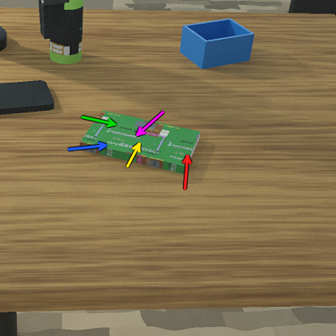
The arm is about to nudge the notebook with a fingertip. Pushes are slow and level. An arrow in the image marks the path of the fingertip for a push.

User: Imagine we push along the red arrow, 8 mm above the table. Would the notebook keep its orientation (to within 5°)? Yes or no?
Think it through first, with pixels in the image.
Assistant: The push goes from (184, 188) to (187, 156).
In the image, it goes mostly up.
The center of mass is at (140, 140).
The push's line passes right of the center of mass.
Pushing up, right of the center of mass, turns it counterclockwise.
Answer: No
